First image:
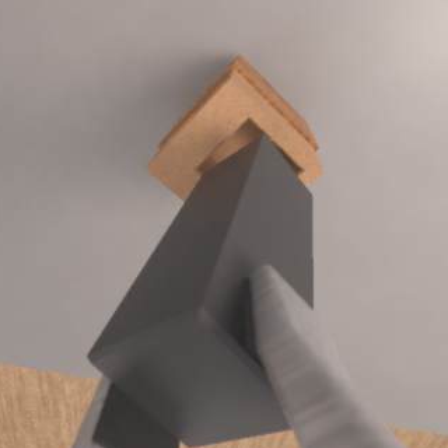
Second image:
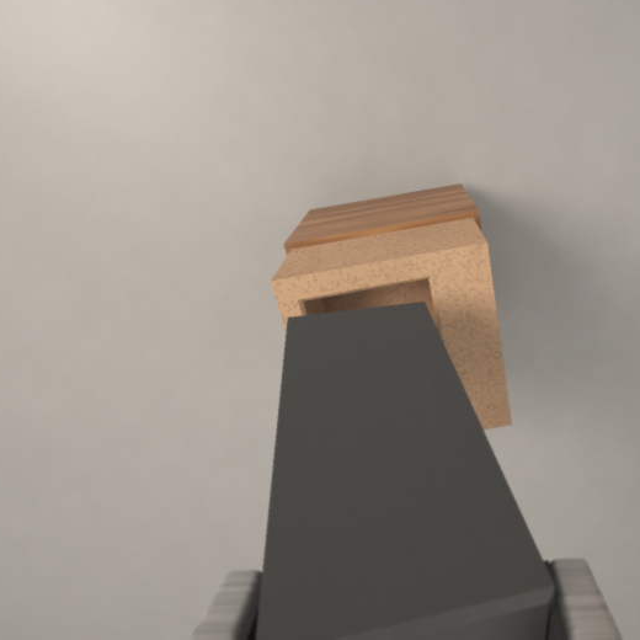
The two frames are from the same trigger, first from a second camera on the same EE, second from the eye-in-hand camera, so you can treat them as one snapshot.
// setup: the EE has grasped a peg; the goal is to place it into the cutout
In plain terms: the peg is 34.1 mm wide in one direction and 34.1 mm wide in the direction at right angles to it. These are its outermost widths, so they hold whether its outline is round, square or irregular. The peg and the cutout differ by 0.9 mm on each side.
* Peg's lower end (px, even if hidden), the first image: (256, 182)
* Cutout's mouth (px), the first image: (248, 170)
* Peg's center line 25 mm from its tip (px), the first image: (246, 216)
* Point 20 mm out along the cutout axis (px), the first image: (247, 190)
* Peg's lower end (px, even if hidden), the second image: (363, 364)
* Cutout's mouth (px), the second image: (379, 347)
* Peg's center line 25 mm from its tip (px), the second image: (373, 421)
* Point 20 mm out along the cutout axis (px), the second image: (376, 382)
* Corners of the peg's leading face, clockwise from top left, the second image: (293, 318), (419, 303), (424, 403), (310, 422)
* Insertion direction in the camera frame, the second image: [-0.10, -0.38, 0.92]
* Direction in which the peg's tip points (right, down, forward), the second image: [-0.24, -0.42, 0.88]
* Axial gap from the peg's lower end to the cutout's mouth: 13.8 mm
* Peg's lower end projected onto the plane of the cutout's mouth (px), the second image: (366, 341)
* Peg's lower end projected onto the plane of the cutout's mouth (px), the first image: (257, 169)
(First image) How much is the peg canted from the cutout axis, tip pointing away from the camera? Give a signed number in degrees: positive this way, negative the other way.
-3
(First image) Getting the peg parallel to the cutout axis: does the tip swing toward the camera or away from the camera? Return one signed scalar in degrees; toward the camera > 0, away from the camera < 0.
-3
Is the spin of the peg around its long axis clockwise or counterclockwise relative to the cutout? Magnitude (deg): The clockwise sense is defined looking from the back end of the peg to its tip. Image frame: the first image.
7° clockwise
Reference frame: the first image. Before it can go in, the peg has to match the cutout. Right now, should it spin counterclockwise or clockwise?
counterclockwise
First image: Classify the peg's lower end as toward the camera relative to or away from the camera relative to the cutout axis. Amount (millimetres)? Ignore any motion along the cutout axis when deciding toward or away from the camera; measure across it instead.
0.6 mm toward
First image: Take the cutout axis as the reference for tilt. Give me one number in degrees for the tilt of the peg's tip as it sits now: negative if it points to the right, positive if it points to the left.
-8°
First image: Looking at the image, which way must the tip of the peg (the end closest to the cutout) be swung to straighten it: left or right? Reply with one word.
left
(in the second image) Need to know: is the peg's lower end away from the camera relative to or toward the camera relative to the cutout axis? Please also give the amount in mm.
1.4 mm toward
